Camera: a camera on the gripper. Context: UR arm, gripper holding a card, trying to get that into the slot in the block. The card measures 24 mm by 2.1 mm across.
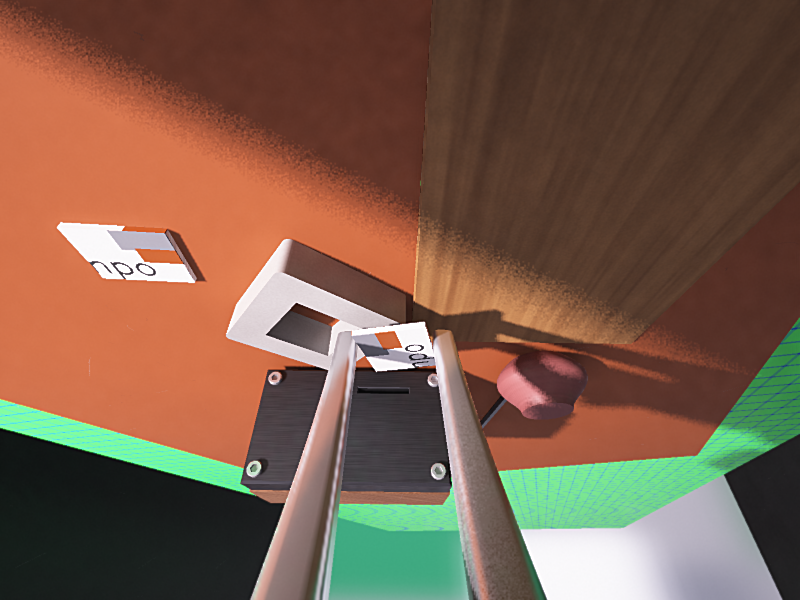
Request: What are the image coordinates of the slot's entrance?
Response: (383, 390)

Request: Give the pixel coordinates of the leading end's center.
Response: (406, 365)

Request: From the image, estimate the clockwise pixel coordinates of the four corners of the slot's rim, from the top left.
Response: (358, 387), (409, 388), (409, 393), (358, 392)

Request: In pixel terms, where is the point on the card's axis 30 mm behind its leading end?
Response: (389, 331)

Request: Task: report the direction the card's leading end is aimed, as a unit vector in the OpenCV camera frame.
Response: [0.20, 0.52, 0.83]

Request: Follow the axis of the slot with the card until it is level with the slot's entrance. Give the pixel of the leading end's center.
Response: (404, 401)

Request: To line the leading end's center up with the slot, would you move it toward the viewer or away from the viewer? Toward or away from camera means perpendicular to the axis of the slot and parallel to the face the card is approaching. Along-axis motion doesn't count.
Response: Away

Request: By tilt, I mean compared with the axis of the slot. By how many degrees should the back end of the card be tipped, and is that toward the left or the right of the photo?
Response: 12°, toward the right.

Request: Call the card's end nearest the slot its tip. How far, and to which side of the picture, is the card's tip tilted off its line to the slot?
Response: 12° to the right

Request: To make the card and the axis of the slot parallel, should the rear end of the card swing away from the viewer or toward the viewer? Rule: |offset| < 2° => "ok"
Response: Away

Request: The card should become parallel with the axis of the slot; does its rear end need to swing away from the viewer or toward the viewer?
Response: Away

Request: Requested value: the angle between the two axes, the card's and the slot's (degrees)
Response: 12°
